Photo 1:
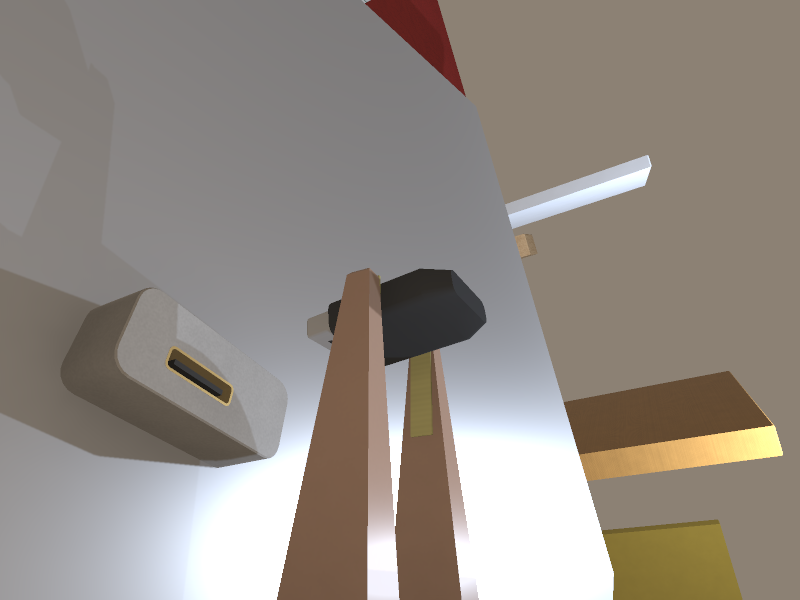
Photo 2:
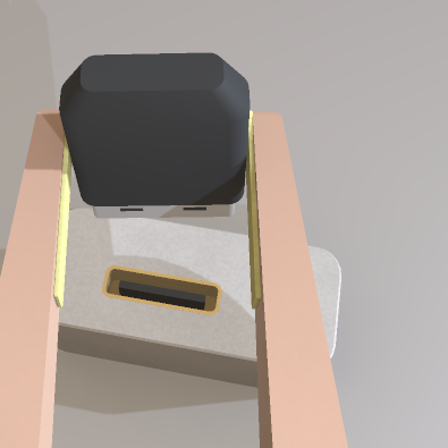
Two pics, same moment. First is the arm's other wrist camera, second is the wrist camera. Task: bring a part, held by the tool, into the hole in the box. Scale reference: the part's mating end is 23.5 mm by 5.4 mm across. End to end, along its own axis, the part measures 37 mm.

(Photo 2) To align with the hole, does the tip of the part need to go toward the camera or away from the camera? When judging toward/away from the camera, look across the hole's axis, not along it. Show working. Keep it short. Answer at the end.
Photo 2: leading end at (164,203), hole at (161,289)
Photo 1: leading end at (335,344), hole at (201,377)
Let g be the gap along the axis, d the offset away from photo 2's camera, and s the offset to the right in photo 2
s ≈ 1.2 mm
In photo 2 it looks 14.2 mm out along the axis: 0.34 g + 0.94 d - 0.01 s = 14.2
In photo 1 it looks 32.4 mm out along the axis: 0.71 g + 0.32 d + 0.62 s = 32.4
Solving: g = 45.1 mm, d = -1.2 mm
=> Away
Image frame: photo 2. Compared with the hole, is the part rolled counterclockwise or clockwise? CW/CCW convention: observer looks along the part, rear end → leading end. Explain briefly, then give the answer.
Across its leading end, its midline runs from (94,204) to (233,203)
Matched to the hole, that would run from (96,193) to (233,214)
So it's rolled about 10° counterclockwise
=> Counterclockwise
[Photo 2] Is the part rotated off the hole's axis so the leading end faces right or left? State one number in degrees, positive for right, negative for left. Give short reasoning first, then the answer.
Leading end at (164,203)
30 mm back along its center line: (154,102)
If it were straight, that would be at (160,111)
The difference has a component of 5.5 px left
At about 7.17 px/mm, that's 5.5 / 7.17 = 0.8 mm
Its rear end leans asin(0.8 / 30) = 2° that way, so its leading end points right
=> 2
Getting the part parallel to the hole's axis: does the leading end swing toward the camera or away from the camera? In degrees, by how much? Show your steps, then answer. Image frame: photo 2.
If it were straight, the part would be seen about 25° from end-on
It's seen about 28° from end-on
Its rear end leans 28 - 25 = 3° away from the camera, so its leading end points toward the camera
=> Away, 3 degrees
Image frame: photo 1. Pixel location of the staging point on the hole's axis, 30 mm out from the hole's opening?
(285,353)
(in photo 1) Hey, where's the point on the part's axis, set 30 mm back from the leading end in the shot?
(441,307)
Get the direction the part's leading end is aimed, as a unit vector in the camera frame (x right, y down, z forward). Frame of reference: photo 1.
[-0.86, 0.32, 0.39]
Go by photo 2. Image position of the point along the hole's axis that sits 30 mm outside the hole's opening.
(158,234)
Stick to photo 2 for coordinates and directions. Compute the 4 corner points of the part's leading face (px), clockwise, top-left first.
(95,190), (233,189), (234,217), (94,219)
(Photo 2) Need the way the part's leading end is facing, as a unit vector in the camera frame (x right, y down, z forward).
[0.04, 0.56, 0.82]
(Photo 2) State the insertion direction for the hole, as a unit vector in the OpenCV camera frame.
[0.02, 0.52, 0.85]
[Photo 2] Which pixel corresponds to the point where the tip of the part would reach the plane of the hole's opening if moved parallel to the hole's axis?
(167,293)
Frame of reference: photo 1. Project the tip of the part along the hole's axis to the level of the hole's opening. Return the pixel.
(204,381)
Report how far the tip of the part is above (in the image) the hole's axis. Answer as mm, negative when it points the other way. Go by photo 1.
-1.3
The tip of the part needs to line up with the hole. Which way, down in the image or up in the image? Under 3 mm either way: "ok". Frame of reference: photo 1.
ok
